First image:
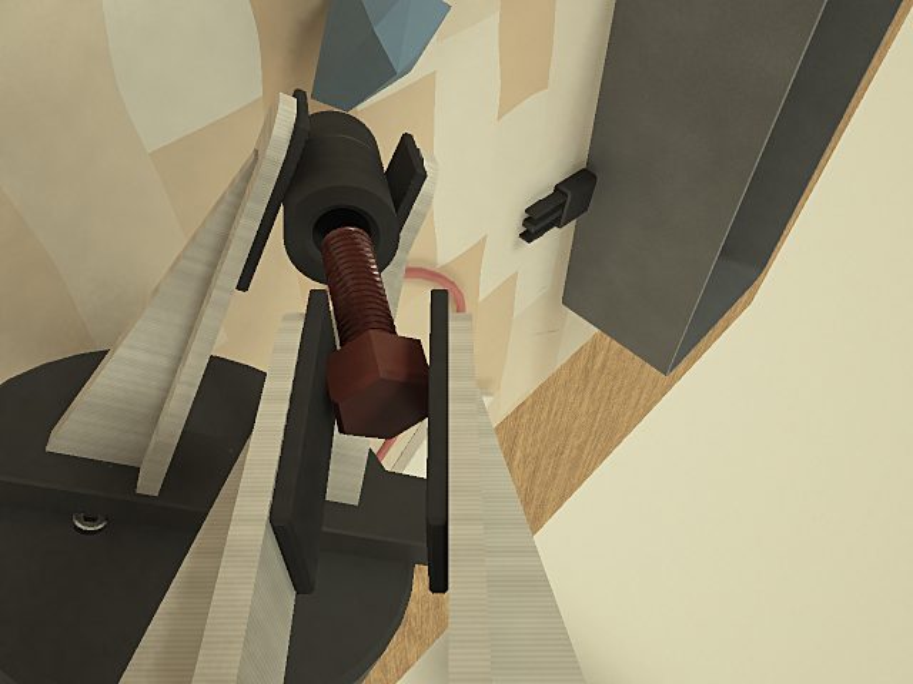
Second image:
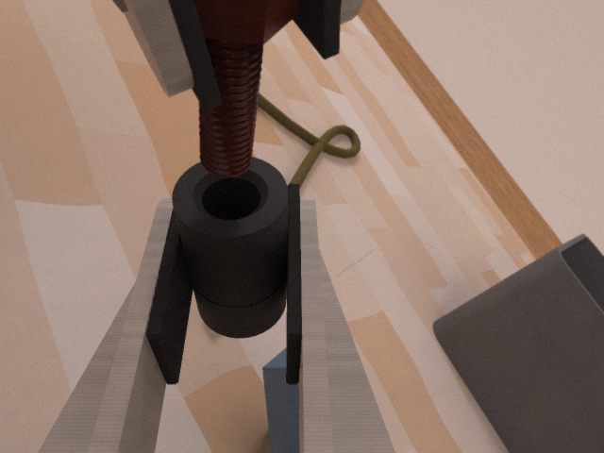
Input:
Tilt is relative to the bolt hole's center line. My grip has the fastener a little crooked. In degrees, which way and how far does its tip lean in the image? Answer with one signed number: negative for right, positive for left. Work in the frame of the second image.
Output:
6°
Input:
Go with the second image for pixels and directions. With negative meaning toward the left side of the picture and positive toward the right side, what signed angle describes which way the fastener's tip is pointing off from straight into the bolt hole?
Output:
-6°
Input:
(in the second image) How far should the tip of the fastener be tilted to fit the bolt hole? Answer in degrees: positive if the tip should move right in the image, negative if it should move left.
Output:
+6°
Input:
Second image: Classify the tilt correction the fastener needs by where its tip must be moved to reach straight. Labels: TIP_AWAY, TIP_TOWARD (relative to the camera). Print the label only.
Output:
TIP_TOWARD
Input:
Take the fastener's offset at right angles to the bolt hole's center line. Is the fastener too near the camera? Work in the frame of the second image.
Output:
No
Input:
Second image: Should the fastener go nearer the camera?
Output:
Yes
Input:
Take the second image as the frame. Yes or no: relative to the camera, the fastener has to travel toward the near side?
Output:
Yes
